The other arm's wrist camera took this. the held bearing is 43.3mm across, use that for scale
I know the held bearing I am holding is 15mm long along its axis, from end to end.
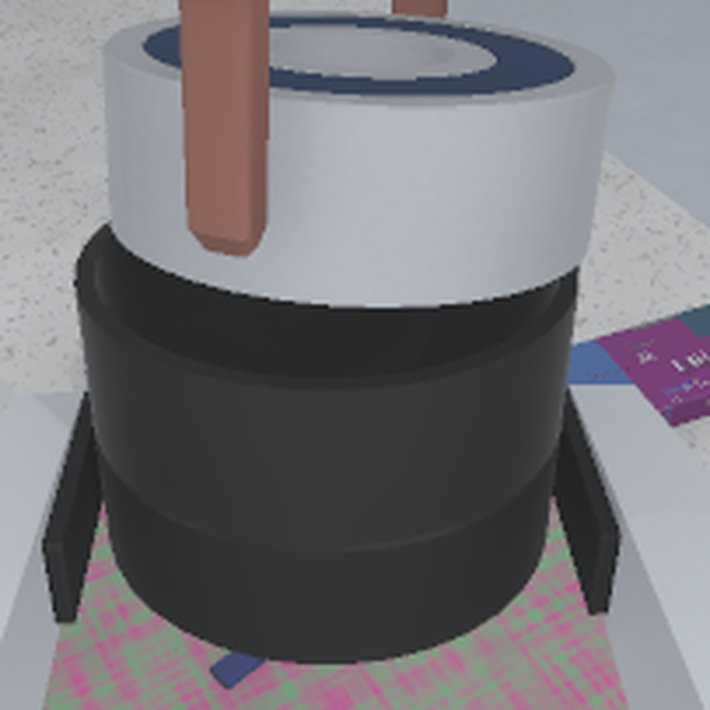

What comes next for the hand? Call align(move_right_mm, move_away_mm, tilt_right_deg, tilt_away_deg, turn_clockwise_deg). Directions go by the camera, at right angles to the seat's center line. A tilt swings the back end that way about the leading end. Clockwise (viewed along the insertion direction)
align(-2.1, 2.7, -3, -6, 0)
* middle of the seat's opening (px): [327, 257]
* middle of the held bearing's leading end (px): [350, 217]
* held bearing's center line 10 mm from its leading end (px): [356, 107]
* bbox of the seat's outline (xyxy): [95, 170, 559, 378]
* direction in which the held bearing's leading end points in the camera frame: [-0.05, 0.89, 0.46]
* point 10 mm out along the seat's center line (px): [326, 157]
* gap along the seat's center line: 5.3 mm
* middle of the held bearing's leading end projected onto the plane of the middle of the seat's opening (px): [349, 269]
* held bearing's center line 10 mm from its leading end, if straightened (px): [351, 110]
